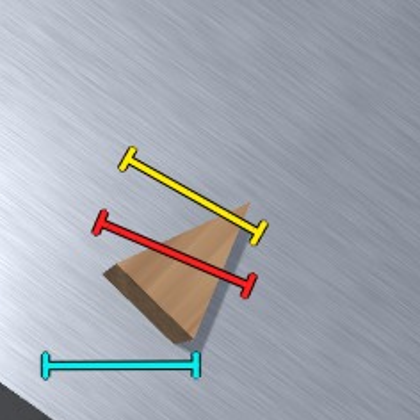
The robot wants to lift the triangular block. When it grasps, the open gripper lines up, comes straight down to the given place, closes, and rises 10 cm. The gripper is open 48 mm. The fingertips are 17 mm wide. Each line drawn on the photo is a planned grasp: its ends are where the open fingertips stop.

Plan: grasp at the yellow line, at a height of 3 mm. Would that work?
Yes.
